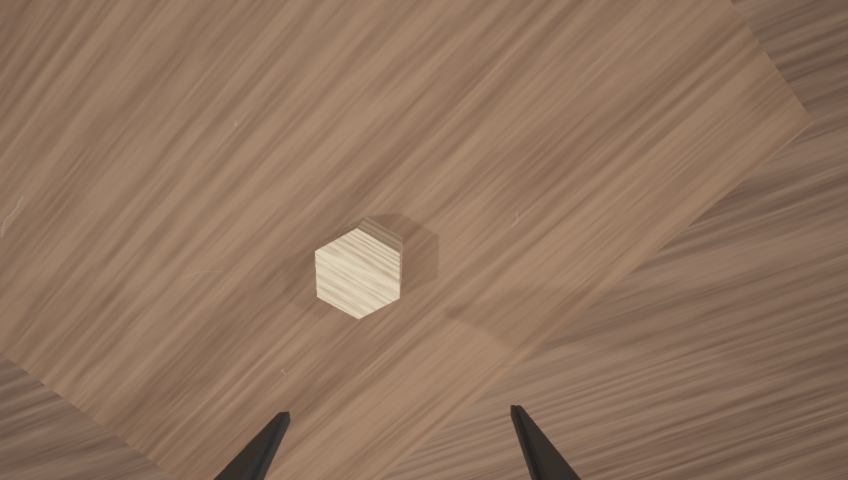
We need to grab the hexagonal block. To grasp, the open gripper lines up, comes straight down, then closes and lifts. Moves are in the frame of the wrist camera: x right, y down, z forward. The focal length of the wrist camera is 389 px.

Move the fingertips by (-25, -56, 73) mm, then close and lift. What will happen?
It's held firmly, and lifts cleanly.

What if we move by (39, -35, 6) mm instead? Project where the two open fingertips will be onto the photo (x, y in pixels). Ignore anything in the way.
(396, 318) and (608, 312)

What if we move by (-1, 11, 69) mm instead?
(331, 378) and (479, 374)

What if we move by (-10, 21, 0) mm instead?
(262, 474) and (482, 467)
